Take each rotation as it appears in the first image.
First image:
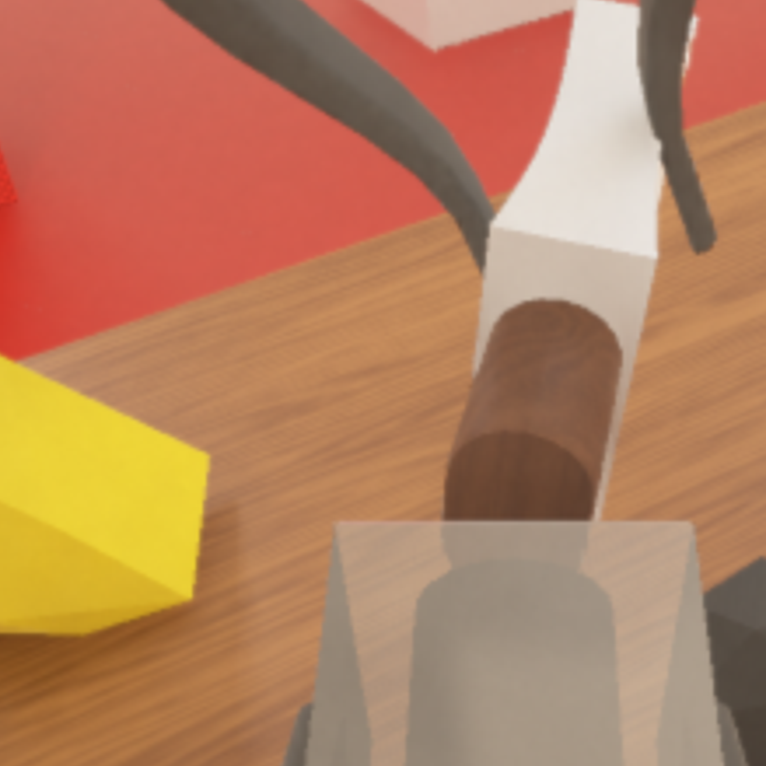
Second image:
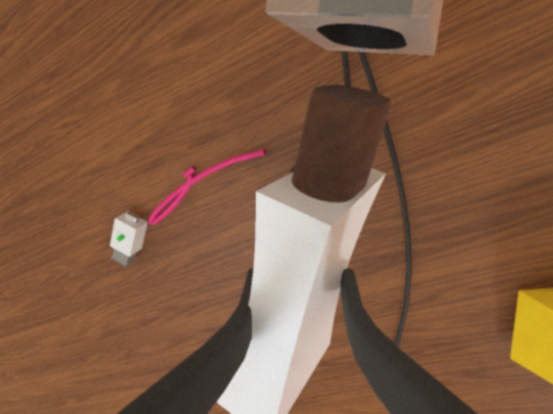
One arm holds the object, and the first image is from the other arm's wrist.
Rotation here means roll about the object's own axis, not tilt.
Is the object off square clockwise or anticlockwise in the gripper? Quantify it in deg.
clockwise, 28°

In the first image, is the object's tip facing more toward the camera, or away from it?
toward
